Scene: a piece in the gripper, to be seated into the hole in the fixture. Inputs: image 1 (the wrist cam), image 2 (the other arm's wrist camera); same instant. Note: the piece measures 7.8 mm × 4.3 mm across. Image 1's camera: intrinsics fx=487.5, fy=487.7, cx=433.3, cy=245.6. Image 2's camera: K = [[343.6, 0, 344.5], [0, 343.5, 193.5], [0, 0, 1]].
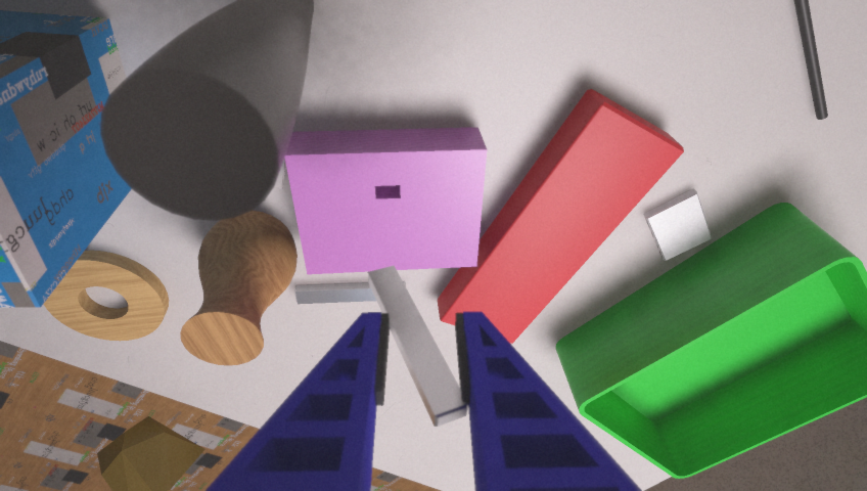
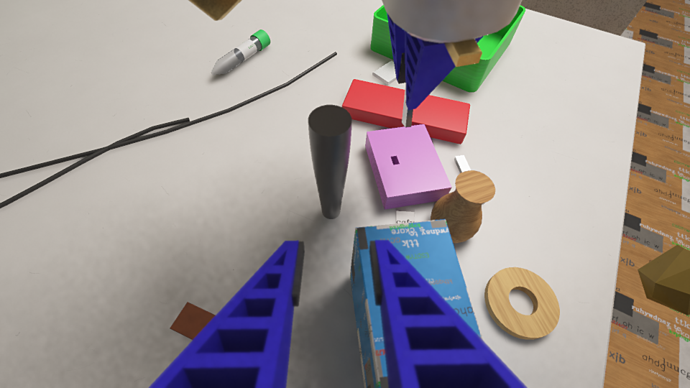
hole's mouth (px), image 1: (387, 192)
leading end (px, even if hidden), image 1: (380, 273)
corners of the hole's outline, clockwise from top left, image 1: (374, 186), (400, 185), (400, 198), (375, 199)
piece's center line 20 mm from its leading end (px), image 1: (404, 321)
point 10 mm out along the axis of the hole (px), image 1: (388, 207)
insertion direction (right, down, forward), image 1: [-0.09, -0.61, 0.79]
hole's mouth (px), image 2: (395, 160)
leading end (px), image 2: (406, 125)
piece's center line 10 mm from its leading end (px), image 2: (407, 112)
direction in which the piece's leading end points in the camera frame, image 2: [0.02, 0.77, 0.64]
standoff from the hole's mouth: 43 mm
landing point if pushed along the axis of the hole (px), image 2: (397, 162)
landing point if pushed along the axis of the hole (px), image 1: (380, 194)

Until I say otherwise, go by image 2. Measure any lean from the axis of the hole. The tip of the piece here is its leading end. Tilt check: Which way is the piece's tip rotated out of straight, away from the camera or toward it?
The tip is rotated 16° toward the camera.

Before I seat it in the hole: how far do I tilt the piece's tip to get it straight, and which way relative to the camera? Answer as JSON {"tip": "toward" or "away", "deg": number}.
{"tip": "away", "deg": 16}

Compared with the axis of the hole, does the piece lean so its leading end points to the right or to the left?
right

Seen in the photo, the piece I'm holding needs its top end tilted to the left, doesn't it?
No

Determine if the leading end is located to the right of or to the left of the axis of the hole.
right

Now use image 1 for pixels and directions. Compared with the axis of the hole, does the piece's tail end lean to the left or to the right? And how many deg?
18° right

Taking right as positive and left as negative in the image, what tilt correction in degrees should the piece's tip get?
18°
